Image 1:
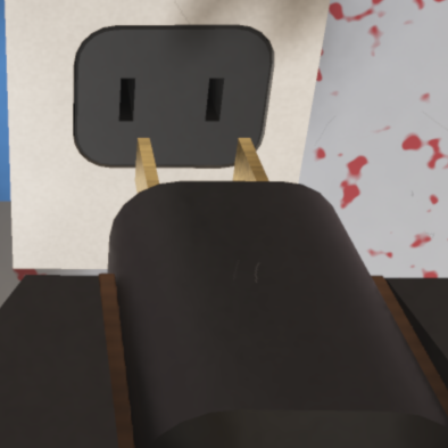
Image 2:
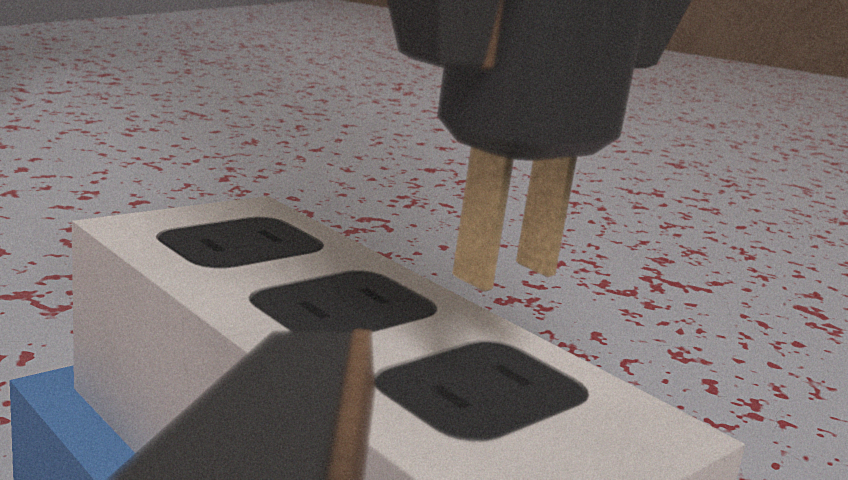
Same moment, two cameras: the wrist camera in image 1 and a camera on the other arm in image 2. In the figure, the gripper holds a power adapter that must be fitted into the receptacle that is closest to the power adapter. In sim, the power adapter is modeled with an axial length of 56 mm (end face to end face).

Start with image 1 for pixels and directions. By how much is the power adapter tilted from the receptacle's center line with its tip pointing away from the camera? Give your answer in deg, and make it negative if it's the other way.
0
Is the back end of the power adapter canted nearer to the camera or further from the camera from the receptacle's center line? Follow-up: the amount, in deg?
0 degrees
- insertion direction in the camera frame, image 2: [-0.11, 0.94, 0.33]
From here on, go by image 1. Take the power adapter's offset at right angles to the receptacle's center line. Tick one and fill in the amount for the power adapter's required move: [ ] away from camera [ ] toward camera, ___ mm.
Toward camera, 0.6 mm
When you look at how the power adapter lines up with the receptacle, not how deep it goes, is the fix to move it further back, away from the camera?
No
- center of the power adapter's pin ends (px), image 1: (191, 158)
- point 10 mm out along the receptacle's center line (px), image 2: (491, 322)
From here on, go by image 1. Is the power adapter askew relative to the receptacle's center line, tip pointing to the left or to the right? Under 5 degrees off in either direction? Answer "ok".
ok
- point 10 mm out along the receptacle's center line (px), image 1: (178, 131)
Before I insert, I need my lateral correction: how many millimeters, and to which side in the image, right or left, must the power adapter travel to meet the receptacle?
0.7 mm, left
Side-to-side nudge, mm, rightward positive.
-0.7 mm
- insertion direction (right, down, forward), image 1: [0.05, -0.52, 0.85]
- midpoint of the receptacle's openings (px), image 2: (482, 385)
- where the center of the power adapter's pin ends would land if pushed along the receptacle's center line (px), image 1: (176, 102)
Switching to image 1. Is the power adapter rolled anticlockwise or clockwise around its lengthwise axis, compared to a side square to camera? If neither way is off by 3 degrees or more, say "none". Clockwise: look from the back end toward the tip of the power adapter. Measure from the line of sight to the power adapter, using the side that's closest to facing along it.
clockwise
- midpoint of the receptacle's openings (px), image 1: (170, 100)
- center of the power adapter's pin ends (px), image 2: (504, 276)
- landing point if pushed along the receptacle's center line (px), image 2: (487, 385)
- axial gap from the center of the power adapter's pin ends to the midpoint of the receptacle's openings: 16.9 mm
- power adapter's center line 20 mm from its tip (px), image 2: (527, 136)
